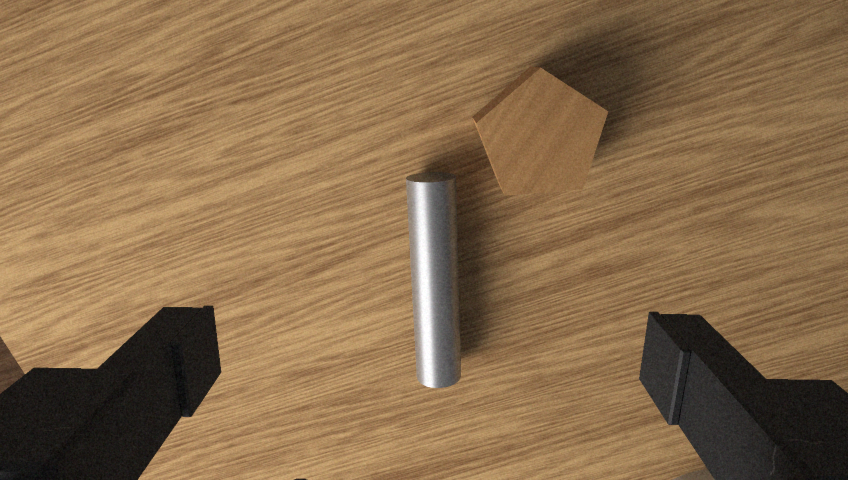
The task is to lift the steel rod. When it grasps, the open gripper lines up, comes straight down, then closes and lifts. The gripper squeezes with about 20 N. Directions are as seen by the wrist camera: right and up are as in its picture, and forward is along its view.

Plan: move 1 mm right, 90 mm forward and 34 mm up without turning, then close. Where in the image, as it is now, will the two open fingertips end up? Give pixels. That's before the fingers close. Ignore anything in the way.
[301, 217] and [558, 220]

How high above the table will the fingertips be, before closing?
8 mm

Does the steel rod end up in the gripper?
Yes.

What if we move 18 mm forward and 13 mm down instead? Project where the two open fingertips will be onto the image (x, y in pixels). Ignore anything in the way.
[242, 373] and [619, 379]

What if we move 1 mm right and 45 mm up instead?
[224, 159] and [649, 163]

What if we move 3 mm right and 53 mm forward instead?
[284, 311] and [591, 316]

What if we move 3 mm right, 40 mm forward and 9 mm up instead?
[274, 288] and [604, 293]
